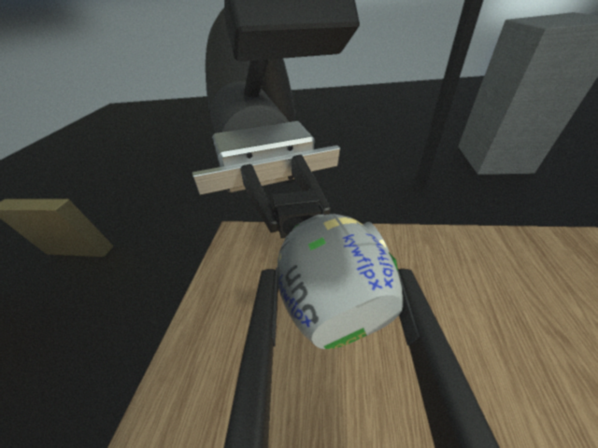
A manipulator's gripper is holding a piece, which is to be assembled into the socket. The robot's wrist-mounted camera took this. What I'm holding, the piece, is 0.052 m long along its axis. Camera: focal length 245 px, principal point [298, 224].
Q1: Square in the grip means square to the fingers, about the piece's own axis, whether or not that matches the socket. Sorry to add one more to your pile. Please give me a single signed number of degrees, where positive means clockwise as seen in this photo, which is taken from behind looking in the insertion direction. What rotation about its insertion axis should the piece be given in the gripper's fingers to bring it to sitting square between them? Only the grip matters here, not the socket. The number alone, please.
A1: 22

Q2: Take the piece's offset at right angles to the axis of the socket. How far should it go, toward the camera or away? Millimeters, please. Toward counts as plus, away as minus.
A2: -22 mm

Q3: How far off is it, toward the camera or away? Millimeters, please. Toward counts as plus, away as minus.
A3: +22 mm

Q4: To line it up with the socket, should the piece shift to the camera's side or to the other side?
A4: the other side

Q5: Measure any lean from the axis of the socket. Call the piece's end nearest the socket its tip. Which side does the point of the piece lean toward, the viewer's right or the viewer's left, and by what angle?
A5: The viewer's left, 4°

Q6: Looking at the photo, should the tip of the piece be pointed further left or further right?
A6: It should be pointed further right.

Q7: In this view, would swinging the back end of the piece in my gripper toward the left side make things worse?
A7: No

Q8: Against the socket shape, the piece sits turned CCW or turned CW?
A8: CCW

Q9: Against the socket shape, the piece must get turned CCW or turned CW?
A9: CW

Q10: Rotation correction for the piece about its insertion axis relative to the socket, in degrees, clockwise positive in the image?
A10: +21
